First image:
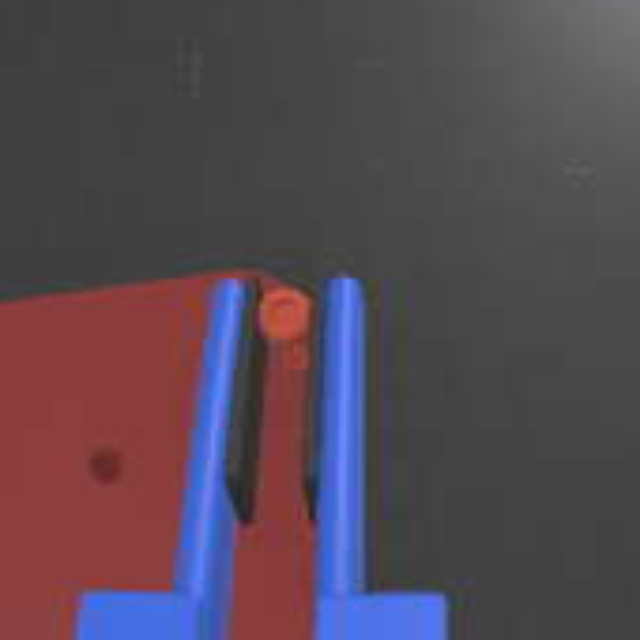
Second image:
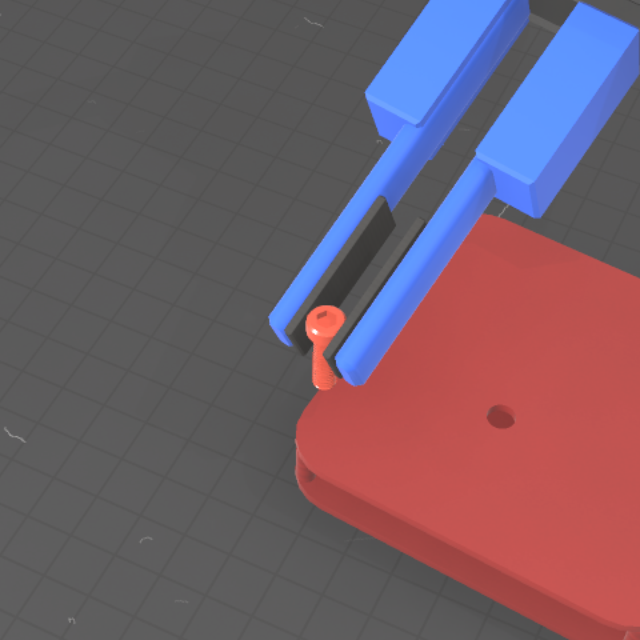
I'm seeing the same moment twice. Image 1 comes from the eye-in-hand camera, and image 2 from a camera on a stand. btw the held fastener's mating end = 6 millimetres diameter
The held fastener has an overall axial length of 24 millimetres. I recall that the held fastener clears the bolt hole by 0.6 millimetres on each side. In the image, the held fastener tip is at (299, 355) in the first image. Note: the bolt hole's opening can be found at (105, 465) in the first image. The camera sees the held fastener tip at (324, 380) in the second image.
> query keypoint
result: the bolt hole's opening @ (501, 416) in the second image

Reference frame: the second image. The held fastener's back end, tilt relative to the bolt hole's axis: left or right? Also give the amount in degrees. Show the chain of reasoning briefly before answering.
Tip at (324, 380)
20 mm back along its center line: (326, 329)
If it were straight, that would be at (326, 329)
The difference has a component of 0.0 px right
At about 4.33 px/mm, that's 0.0 / 4.33 = 0.0 mm
Its back end leans asin(0.0 / 20) = 0° that way
Answer: 0 deg

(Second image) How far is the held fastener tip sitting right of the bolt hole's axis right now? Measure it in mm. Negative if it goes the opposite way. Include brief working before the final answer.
Tip at (324, 380), bolt hole at (501, 416)
Gap along the axis ≈ 4.3 mm
Pushed straight in, it lands at (324, 391)
Its miss has a component of 179.0 px left
Scale that way ≈ 4.13 px/mm
Offset = 179.0 / 4.13 = 43.3 mm
Answer: -43.3

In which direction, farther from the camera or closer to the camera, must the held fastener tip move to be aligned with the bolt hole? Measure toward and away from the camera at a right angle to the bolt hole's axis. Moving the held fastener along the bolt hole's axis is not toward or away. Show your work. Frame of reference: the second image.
The second image: tip at (324, 380), bolt hole at (501, 416)
The first image: tip at (299, 355), bolt hole at (105, 465)
Let g be the gap along the axis, d the offset away from the second image's camera, and s the offset to the right in the second image
s ≈ -43.4 mm
In the second image it looks -0.2 mm out along the axis: 0.58 g + 0.81 d + 0.09 s = -0.2
In the first image it looks -22.9 mm out along the axis: 0.36 g - 0.76 d + 0.54 s = -22.9
Solving: g = 4.4 mm, d = 1.4 mm
Answer: Closer
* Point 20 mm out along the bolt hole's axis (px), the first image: (68, 446)
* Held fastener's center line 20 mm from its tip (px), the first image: (286, 321)
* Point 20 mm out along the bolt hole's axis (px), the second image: (511, 367)
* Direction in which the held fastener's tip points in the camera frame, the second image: [0.00, 0.56, 0.83]
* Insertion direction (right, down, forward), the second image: [0.00, 0.56, 0.83]
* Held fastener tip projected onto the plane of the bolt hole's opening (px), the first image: (302, 361)

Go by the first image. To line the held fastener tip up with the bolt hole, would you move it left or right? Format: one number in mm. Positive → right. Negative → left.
-37.9
